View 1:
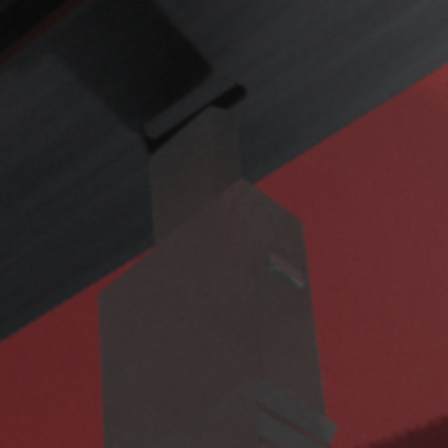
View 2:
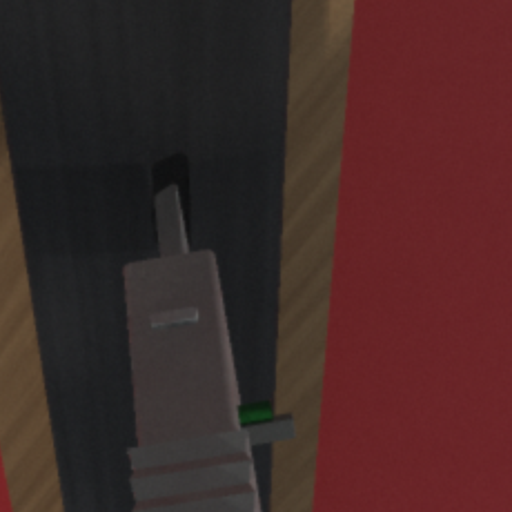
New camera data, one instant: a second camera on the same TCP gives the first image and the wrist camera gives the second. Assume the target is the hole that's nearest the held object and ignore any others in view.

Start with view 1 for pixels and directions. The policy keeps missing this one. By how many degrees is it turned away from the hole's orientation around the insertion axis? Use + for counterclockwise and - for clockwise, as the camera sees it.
7°
